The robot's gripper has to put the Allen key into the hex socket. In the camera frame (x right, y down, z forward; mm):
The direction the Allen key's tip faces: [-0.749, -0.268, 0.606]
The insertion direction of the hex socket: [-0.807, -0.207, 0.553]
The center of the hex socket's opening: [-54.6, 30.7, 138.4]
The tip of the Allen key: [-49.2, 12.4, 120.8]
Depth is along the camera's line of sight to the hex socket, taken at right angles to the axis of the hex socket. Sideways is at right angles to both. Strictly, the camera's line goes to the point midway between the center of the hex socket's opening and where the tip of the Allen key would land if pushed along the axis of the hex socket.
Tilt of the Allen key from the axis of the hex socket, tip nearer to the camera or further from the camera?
further
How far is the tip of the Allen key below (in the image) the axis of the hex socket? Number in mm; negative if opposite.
-12.2
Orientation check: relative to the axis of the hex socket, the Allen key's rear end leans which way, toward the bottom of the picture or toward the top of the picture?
down
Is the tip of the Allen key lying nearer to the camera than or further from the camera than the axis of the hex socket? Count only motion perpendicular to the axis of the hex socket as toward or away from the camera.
nearer
